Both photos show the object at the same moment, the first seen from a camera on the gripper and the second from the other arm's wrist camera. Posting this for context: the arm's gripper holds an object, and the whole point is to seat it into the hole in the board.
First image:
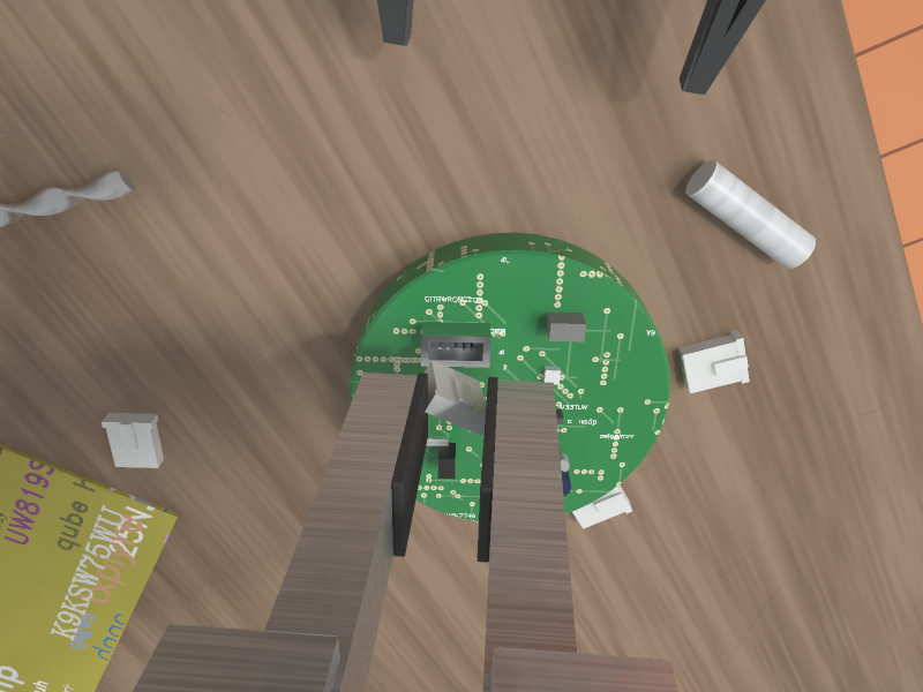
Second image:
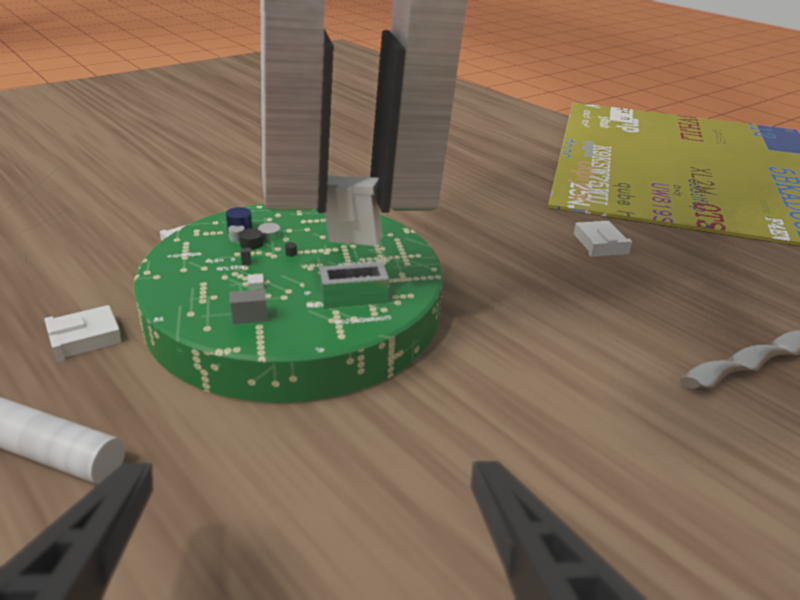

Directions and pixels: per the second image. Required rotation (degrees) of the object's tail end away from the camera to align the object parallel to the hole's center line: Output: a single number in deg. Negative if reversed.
1
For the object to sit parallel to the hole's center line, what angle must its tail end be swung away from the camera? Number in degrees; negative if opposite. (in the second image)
1
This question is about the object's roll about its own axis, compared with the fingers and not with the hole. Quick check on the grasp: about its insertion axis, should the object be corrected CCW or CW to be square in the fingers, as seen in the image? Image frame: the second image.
CCW
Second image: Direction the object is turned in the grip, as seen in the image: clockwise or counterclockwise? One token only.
clockwise
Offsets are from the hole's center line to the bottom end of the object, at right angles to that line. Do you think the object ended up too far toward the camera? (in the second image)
No
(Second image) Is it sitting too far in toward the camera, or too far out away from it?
Too far out away from it
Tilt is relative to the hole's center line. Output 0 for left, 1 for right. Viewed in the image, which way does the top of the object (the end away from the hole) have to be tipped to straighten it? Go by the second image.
1
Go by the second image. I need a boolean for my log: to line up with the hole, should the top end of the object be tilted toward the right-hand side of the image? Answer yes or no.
yes
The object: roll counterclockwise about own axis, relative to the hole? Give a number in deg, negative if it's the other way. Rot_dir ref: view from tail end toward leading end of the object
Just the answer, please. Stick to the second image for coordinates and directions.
-29
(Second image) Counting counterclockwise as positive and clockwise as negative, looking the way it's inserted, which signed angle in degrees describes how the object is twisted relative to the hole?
-29°
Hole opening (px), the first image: [455, 351]
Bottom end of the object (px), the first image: [451, 377]
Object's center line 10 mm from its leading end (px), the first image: [455, 399]
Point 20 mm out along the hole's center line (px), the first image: [454, 393]
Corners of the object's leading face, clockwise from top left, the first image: [431, 359], [478, 380], [469, 394], [422, 374]
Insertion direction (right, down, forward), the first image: [0.01, -0.47, 0.89]
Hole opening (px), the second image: [353, 272]
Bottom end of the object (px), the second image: [356, 240]
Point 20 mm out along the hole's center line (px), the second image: [353, 203]
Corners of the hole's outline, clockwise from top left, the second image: [326, 269], [377, 266], [380, 276], [329, 280]
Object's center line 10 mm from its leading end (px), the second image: [351, 205]
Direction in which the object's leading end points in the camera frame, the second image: [0.08, 0.82, 0.57]
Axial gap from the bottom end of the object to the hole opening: 8.4 mm
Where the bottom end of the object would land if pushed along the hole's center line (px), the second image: [355, 267]
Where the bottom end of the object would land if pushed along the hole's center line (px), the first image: [451, 360]
